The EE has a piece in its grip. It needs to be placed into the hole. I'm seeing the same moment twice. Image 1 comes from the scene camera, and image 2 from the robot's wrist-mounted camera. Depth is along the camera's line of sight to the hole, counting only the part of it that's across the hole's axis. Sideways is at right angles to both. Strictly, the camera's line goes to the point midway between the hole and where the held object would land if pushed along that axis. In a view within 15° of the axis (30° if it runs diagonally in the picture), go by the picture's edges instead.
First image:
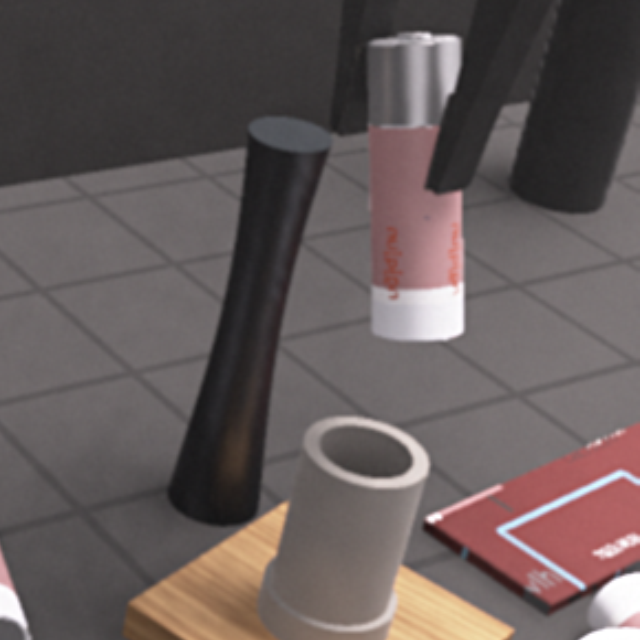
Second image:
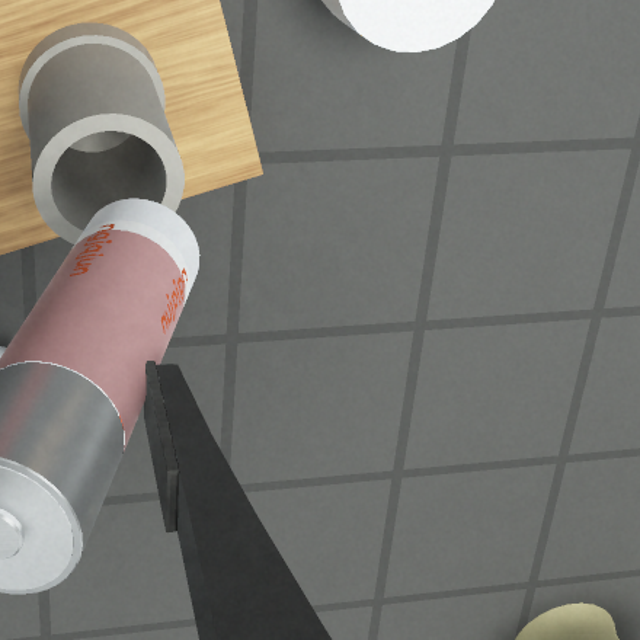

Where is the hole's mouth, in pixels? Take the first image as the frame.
(366, 451)
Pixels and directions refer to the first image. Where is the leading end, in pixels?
(417, 332)
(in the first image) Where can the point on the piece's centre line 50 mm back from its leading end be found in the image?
(414, 125)
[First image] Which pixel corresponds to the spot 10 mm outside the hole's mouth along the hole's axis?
(374, 418)
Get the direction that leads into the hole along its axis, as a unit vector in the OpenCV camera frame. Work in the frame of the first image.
[-0.09, 0.85, 0.51]
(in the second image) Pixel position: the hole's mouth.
(109, 184)
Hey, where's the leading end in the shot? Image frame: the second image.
(141, 251)
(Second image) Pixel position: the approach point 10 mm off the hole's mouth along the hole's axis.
(114, 206)
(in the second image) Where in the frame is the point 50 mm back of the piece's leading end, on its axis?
(50, 425)
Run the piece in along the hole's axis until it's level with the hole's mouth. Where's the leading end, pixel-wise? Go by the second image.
(121, 166)
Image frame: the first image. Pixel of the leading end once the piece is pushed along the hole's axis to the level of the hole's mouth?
(384, 453)
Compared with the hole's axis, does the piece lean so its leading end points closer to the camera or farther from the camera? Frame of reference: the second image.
farther
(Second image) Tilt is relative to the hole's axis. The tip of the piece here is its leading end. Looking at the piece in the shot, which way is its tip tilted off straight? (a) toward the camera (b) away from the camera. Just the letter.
b
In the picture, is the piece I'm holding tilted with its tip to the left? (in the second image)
No
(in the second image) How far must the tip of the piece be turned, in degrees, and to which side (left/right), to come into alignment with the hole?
20.2 degrees, left
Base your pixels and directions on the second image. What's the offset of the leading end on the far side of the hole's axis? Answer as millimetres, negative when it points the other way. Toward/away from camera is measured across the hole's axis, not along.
-3
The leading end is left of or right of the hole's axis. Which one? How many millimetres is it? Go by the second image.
right, 3 mm
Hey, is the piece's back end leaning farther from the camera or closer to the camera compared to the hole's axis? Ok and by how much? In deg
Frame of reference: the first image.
farther, 14.8°
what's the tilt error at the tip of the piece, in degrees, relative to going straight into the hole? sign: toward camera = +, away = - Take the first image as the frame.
+14.8°
